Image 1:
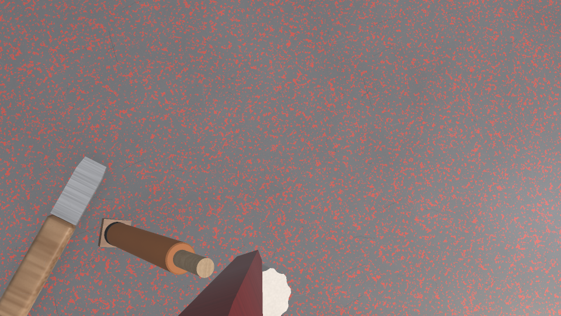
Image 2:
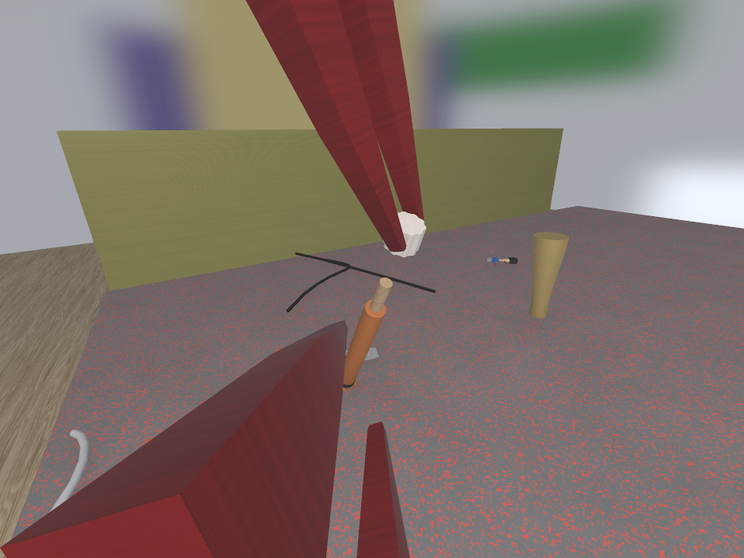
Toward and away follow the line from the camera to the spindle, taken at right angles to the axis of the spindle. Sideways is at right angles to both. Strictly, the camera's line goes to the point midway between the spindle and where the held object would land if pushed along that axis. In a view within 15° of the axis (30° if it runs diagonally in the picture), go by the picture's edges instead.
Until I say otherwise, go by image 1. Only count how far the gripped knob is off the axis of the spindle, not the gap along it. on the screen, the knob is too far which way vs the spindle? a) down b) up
a

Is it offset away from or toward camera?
Away

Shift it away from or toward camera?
Toward

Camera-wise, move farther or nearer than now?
Nearer

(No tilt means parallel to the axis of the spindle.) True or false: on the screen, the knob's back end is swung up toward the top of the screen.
False

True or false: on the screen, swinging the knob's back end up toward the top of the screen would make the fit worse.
False

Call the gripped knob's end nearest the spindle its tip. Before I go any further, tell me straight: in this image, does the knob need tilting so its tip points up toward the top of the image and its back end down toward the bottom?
No
